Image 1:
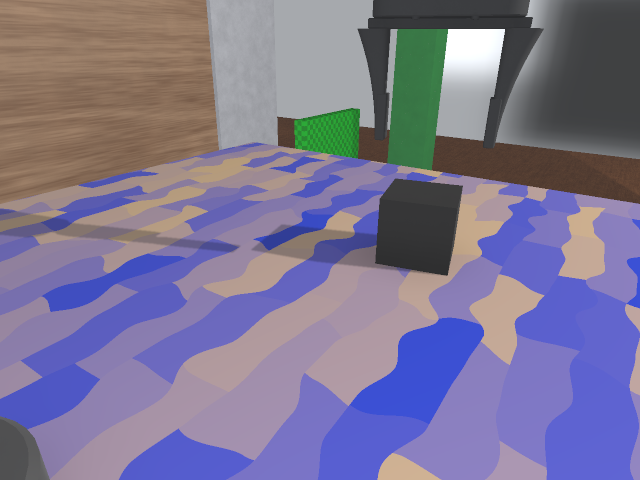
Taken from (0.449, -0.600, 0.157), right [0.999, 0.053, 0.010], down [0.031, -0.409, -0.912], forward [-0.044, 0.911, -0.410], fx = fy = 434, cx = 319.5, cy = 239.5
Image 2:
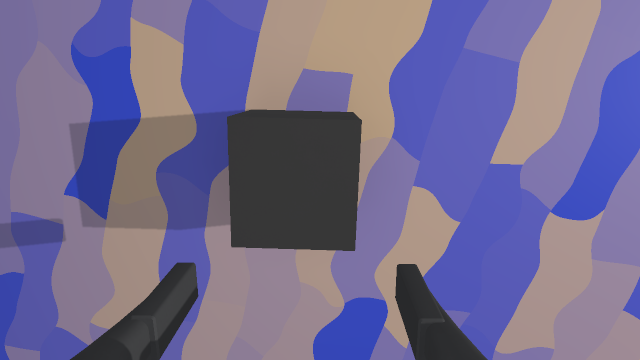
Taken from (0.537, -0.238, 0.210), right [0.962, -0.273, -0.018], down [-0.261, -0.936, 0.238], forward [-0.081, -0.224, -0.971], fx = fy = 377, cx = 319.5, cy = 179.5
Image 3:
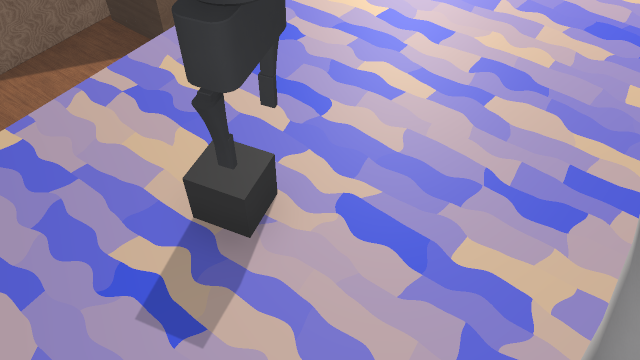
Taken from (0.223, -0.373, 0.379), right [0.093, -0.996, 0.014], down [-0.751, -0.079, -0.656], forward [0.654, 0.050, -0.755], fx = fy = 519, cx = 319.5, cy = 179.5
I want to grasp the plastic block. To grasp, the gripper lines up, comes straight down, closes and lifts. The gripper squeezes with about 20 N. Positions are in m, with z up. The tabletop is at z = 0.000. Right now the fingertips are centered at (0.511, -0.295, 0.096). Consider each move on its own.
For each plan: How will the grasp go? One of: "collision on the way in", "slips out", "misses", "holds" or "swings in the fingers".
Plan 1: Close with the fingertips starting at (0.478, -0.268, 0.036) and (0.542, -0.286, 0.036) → holds
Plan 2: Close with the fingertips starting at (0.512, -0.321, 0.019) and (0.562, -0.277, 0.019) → slips out
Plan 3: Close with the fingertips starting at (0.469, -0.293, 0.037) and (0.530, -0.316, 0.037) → slips out
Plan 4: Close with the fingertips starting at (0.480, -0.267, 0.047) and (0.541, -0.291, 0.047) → holds
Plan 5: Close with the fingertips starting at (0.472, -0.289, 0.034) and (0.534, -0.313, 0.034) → holds
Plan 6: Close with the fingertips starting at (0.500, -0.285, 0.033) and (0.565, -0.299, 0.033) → collision on the way in
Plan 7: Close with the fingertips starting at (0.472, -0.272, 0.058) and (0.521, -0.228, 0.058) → misses
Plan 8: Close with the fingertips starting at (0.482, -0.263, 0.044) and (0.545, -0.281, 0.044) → holds
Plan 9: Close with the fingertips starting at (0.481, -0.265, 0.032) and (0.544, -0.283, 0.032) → holds
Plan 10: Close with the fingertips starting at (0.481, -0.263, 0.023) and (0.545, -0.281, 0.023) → holds
